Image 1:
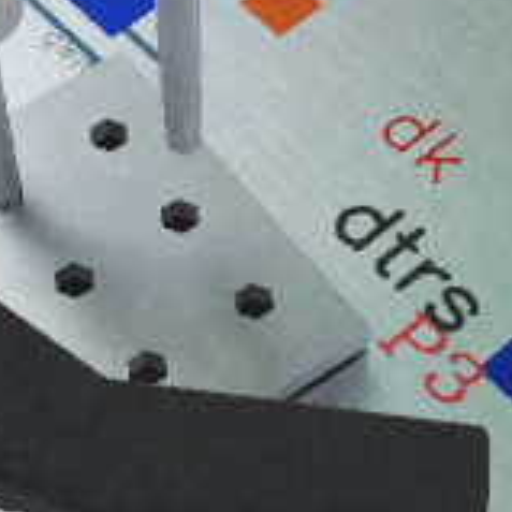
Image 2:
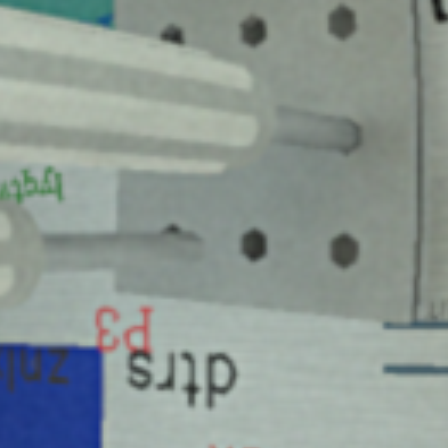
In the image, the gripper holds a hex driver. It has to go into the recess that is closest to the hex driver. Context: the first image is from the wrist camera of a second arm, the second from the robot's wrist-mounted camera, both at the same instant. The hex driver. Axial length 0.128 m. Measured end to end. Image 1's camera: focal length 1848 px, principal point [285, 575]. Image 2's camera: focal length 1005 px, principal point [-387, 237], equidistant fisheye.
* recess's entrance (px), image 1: [179, 216]
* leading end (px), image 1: [183, 141]
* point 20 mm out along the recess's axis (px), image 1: [176, 142]
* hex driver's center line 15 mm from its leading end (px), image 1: [180, 78]
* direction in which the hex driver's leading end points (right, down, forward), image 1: [-0.02, 0.41, 0.91]
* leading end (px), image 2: [193, 248]
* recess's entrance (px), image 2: [254, 245]
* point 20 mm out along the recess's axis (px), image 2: [204, 246]
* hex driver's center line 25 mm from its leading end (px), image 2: [115, 250]
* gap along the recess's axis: 22 mm
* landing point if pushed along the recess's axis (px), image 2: [247, 246]
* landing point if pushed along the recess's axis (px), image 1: [187, 221]
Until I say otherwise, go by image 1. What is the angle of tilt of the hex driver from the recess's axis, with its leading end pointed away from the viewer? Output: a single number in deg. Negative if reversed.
0
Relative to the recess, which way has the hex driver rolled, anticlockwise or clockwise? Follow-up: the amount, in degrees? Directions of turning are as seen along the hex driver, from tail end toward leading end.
1° clockwise
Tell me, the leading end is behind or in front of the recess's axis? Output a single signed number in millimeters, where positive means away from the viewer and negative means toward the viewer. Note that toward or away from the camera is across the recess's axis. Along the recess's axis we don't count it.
-1
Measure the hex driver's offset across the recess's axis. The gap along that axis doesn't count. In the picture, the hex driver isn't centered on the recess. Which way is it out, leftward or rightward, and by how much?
Rightward, 1 mm
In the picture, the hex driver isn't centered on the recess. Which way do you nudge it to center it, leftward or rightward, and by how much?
Leftward, 1 mm
